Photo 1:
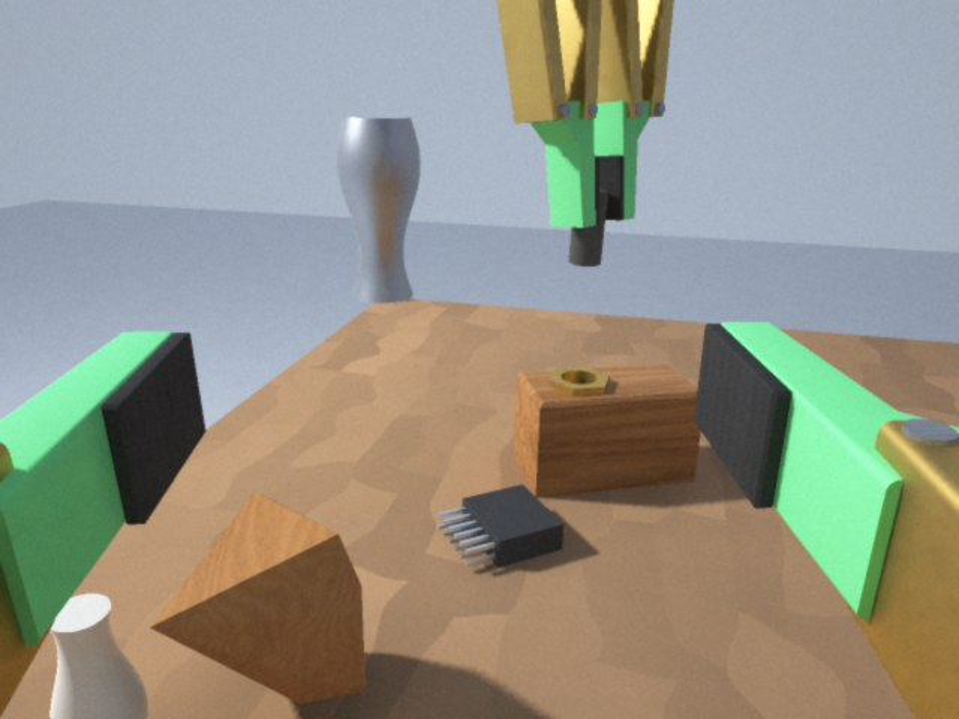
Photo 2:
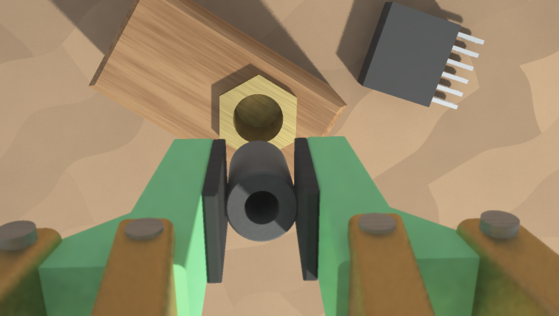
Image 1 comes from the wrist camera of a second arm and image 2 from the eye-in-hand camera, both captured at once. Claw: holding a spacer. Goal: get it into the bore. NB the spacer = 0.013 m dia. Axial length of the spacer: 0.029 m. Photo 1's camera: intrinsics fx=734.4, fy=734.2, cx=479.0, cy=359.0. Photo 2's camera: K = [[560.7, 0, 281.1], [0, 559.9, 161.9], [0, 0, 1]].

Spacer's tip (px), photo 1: (584, 262)
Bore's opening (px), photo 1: (579, 377)
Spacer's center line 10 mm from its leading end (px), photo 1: (586, 237)
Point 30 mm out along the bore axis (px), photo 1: (584, 309)
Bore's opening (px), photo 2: (258, 119)
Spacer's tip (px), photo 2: (258, 168)
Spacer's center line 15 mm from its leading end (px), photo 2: (260, 186)
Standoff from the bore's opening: 49.6 mm
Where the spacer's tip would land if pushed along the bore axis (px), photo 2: (258, 123)
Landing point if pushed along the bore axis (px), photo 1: (577, 376)

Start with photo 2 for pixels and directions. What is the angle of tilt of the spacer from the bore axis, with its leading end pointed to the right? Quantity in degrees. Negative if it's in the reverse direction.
-1

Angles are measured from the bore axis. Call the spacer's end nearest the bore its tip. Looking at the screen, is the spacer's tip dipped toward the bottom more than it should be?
Yes

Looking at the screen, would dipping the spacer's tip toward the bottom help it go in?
No

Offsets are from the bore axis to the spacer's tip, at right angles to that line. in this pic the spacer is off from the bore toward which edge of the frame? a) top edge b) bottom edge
b

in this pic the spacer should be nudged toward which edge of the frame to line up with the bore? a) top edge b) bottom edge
a
